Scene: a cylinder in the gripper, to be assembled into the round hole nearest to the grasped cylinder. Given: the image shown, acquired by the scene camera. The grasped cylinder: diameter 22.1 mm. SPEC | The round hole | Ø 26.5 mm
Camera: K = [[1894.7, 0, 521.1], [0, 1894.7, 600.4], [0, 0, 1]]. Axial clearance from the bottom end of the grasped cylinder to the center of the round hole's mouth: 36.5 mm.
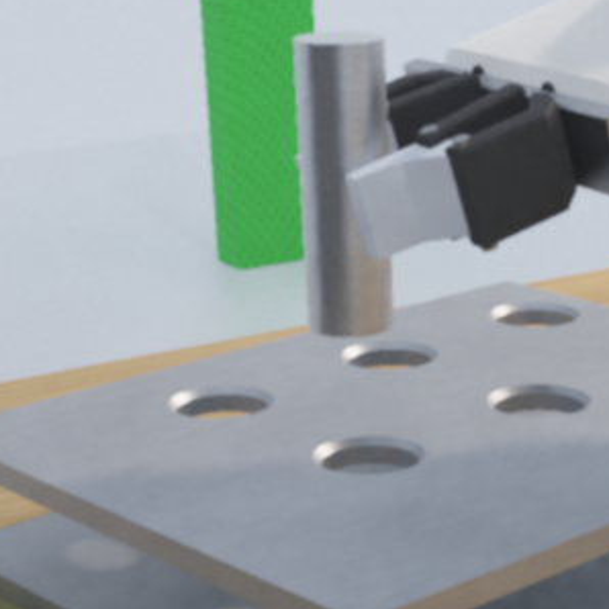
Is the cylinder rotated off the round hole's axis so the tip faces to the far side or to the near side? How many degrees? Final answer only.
0.0°
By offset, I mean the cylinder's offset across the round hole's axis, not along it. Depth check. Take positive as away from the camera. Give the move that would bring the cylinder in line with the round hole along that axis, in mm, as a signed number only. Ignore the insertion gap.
+2.9
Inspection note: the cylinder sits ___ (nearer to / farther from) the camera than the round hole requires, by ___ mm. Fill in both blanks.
Nearer to, 2.9 mm
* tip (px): (351, 325)
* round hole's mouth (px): (369, 454)
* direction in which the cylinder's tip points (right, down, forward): [0.00, 0.91, 0.41]
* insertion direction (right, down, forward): [0.00, 0.91, 0.41]
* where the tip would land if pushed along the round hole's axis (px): (356, 458)
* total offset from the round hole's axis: 4.5 mm
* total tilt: 0.0°
